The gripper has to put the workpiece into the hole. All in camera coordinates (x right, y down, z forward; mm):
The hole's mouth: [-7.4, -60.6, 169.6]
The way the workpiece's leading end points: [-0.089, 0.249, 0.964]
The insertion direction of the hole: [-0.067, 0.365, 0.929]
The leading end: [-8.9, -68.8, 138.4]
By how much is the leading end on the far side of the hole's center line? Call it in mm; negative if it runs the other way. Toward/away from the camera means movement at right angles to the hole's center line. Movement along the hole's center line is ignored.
-3.7
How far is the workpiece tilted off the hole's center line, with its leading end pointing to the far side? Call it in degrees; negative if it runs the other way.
7
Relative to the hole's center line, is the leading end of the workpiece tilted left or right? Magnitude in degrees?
Left, 1°
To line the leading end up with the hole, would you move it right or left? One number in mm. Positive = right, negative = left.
3.7
